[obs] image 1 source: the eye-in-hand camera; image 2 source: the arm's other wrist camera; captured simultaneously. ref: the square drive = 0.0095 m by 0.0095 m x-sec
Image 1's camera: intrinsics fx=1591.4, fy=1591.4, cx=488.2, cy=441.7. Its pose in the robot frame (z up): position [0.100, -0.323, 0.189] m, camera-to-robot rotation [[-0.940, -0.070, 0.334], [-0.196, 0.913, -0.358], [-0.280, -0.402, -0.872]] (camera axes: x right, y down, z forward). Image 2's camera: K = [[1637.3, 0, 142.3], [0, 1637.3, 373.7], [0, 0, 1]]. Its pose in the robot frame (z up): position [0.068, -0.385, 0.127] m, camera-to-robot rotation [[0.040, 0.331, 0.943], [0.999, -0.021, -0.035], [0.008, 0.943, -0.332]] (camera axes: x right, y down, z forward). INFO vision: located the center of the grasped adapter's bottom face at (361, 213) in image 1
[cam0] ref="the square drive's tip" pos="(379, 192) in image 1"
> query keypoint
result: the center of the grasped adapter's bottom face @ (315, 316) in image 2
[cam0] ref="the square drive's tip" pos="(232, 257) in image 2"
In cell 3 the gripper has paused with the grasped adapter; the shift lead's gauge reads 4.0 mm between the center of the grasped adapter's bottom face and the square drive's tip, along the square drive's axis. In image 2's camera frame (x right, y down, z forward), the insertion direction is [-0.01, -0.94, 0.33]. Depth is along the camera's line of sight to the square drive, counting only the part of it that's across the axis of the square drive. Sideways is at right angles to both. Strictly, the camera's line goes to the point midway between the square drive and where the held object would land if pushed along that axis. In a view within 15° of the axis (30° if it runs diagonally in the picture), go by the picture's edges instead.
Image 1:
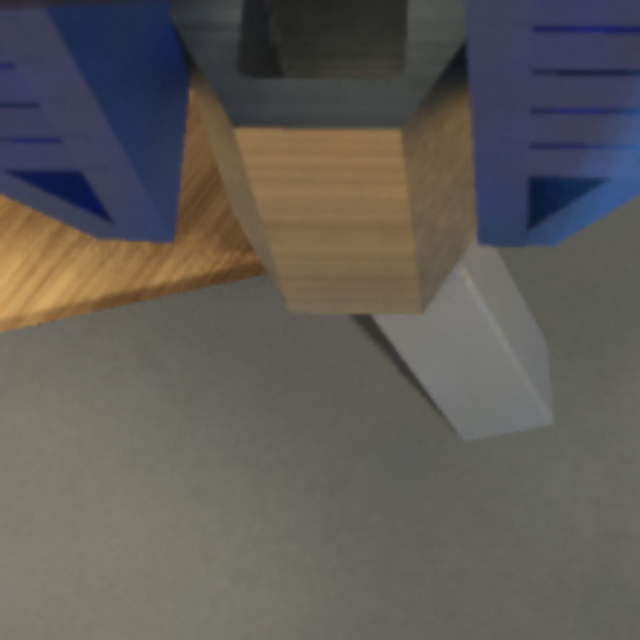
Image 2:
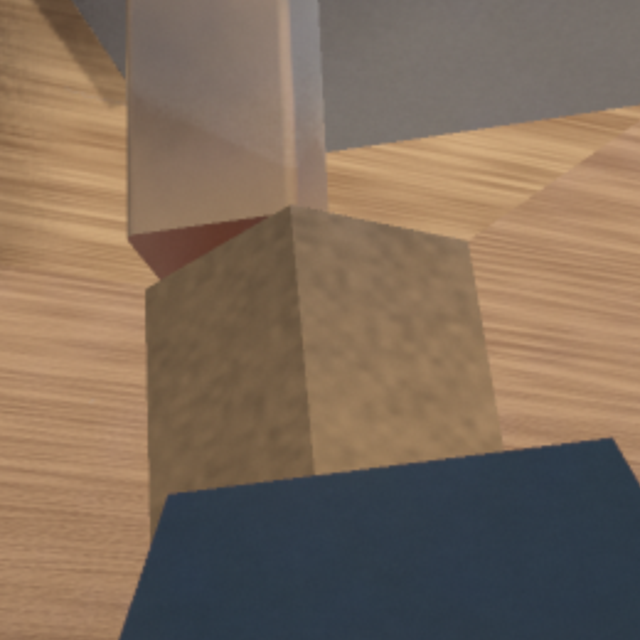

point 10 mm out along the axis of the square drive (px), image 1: (332, 118)
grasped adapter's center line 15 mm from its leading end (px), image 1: (342, 103)
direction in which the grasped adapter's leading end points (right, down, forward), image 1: [0.01, 0.35, 0.94]
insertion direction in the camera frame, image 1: [0.28, 0.40, 0.87]
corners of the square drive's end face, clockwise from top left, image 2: (123, 235), (296, 211), (334, 278), (175, 298)
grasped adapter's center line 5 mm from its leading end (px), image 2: (323, 392)
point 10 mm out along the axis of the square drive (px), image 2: (237, 430)
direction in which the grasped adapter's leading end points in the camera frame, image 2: [-0.02, -0.81, 0.58]
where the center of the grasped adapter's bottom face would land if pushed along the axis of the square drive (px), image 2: (312, 247)
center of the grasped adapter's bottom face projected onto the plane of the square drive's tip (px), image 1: (380, 241)
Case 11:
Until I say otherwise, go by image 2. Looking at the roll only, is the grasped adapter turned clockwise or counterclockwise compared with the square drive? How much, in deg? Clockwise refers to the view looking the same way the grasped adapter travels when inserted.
6 degrees clockwise
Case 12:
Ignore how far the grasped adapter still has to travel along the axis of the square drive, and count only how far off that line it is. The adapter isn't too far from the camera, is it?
No, it isn't.
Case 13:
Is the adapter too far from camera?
No
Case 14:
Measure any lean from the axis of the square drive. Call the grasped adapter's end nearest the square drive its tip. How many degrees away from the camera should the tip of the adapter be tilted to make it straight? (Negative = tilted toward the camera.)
-16°
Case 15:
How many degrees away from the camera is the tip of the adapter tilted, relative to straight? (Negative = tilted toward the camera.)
16°
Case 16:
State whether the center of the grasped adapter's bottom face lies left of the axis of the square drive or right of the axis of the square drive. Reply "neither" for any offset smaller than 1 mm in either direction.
right
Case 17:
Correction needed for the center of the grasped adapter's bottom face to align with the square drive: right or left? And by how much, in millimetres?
4.4 mm left
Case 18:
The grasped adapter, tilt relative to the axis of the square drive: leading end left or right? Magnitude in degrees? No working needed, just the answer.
2 degrees left
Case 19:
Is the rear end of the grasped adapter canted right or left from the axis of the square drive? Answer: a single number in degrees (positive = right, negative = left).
2
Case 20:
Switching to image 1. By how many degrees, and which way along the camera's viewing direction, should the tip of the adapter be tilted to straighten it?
12° toward the camera
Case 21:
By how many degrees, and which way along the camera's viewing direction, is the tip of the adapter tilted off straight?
12° away from the camera
